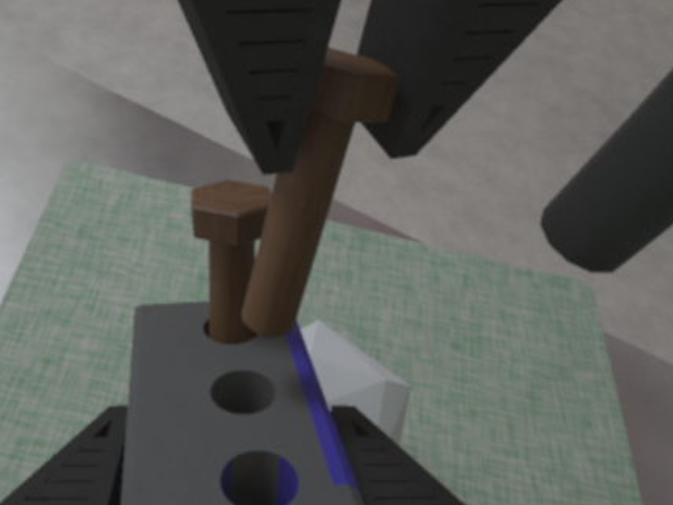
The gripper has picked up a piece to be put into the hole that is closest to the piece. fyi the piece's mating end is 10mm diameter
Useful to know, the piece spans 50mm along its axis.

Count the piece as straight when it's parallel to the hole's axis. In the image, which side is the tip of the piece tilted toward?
Left

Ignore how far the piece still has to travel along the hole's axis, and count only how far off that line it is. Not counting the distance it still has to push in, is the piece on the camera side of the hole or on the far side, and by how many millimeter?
On the far side, 1 mm.

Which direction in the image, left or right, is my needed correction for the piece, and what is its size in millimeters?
Left, 4 mm

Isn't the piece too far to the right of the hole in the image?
Yes
